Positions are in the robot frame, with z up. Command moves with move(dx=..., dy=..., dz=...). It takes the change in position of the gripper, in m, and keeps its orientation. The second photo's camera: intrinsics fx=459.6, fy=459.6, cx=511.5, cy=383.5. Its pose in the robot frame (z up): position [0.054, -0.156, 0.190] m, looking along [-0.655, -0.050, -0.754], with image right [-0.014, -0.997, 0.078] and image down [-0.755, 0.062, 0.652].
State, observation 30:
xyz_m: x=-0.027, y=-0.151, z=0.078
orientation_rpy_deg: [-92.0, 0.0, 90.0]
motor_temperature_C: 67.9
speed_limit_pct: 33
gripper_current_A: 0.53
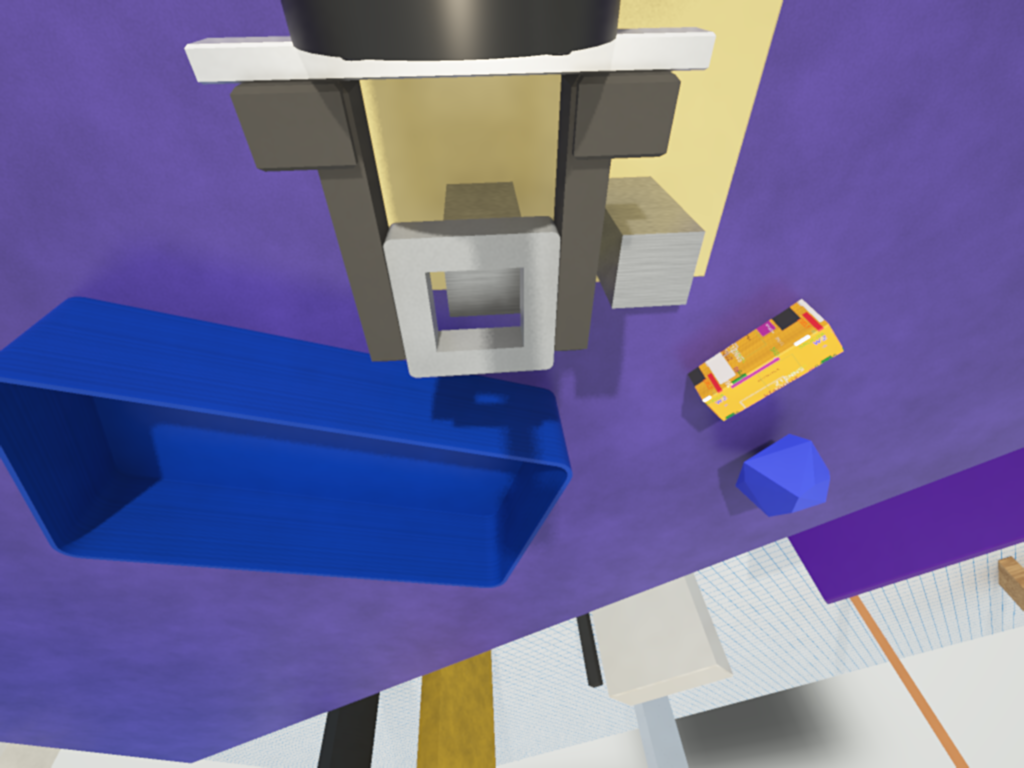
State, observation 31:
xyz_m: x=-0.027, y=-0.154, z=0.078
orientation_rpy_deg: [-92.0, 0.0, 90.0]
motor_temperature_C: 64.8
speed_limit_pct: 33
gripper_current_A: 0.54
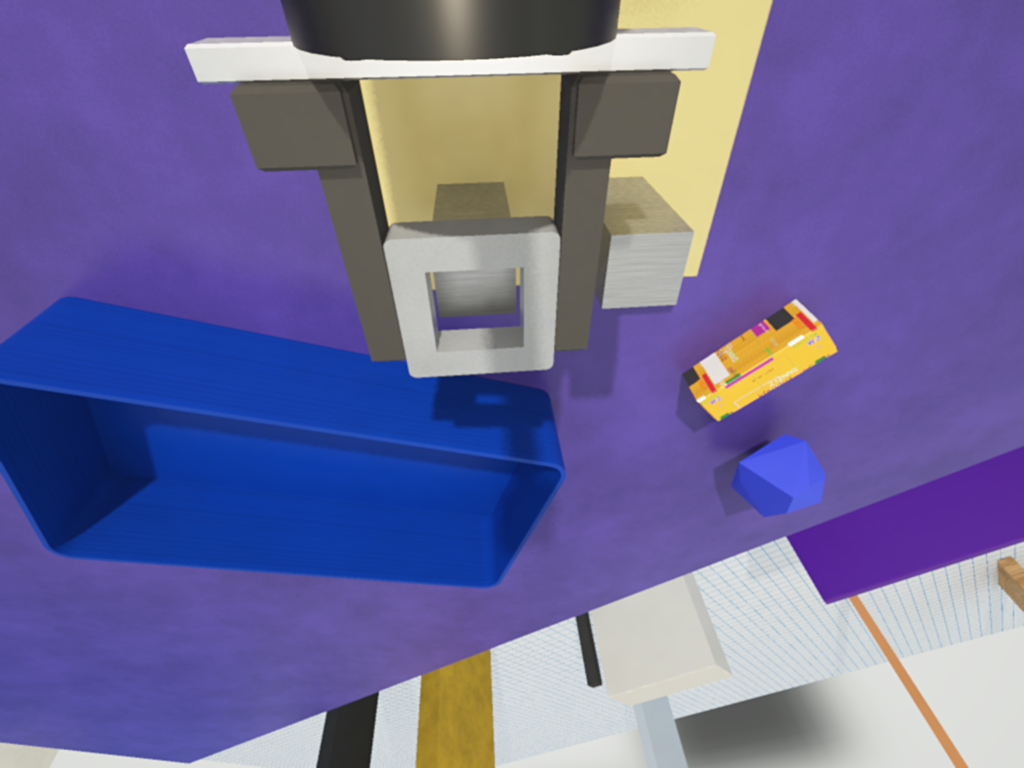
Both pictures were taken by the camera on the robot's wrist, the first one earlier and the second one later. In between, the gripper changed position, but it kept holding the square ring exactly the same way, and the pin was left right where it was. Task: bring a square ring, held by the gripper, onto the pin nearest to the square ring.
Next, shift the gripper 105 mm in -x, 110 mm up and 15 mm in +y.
move(dx=-0.105, dy=0.015, dz=0.110)
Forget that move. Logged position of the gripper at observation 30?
x=-0.027, y=-0.151, z=0.078
